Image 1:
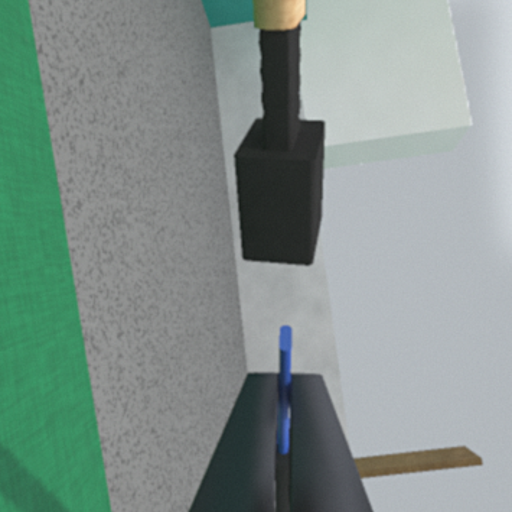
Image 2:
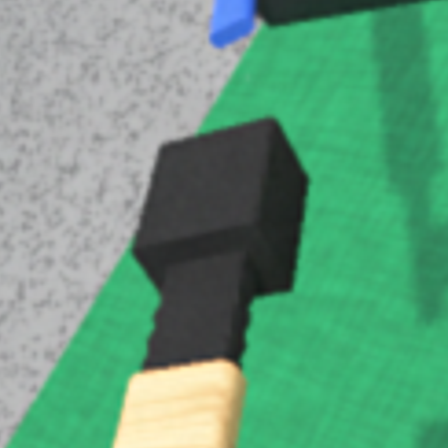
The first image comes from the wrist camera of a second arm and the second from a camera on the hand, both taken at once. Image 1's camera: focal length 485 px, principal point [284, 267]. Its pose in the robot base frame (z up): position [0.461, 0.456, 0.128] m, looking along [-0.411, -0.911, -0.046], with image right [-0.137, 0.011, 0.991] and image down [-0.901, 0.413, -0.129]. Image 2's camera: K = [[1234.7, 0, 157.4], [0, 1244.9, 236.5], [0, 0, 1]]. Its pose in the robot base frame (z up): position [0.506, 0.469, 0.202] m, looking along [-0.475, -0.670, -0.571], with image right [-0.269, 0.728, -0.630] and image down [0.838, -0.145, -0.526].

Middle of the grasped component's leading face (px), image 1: [284, 237]
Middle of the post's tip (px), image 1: [285, 337]
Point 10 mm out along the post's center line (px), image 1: [286, 301]
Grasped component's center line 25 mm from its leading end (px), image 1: [281, 58]
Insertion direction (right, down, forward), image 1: [-0.01, 0.73, 0.69]
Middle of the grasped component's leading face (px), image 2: [234, 162]
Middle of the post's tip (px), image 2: [232, 33]
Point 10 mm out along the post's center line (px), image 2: [227, 80]
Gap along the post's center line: 26 mm
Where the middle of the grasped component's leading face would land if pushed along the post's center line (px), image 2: [246, 29]
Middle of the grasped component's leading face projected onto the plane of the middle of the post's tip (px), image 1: [282, 345]
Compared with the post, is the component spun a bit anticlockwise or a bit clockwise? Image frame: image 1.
clockwise
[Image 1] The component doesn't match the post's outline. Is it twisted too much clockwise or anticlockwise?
clockwise
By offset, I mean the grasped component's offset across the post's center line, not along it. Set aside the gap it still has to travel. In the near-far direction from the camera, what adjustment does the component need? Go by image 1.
Move it farther from the camera.
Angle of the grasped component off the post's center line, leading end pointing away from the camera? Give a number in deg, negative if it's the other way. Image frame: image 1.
-7.1
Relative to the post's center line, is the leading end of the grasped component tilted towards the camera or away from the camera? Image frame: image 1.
Towards
